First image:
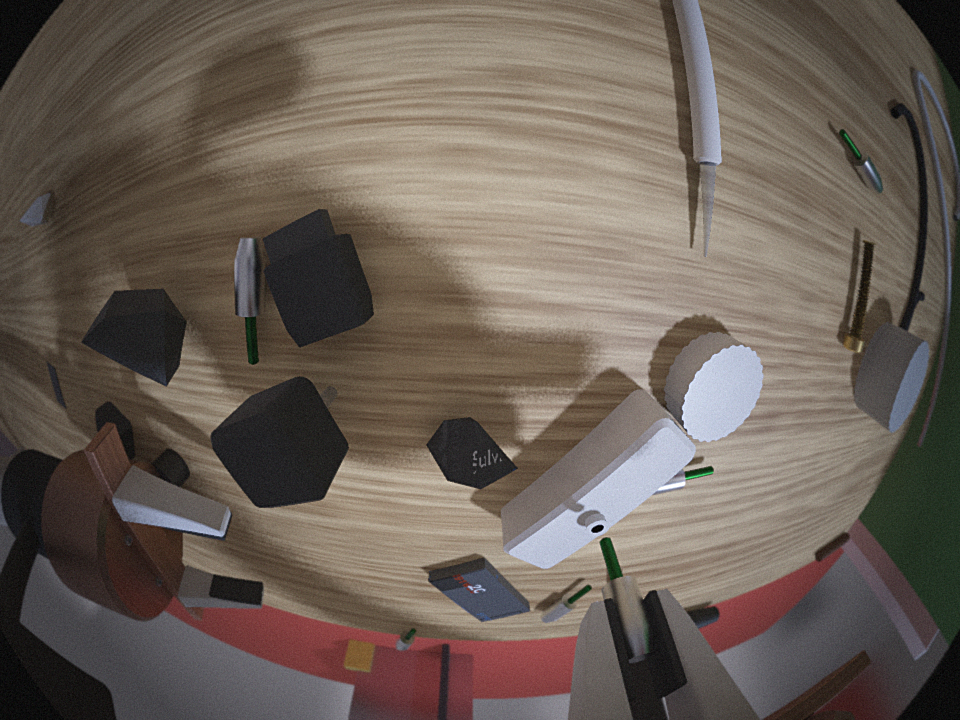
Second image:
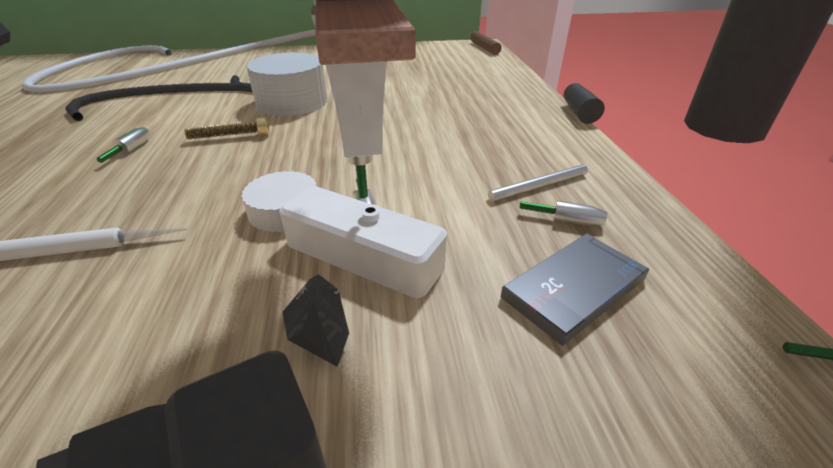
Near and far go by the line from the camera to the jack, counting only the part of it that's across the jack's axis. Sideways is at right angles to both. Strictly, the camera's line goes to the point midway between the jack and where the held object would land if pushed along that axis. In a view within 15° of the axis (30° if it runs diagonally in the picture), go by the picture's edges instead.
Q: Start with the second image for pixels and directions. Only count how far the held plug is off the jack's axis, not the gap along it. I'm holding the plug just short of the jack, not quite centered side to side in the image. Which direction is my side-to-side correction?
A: Rightward.

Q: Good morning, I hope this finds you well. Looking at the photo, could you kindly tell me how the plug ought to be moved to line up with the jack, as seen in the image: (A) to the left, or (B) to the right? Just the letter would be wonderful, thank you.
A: B

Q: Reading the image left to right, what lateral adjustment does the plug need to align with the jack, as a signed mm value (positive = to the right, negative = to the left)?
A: +2 mm
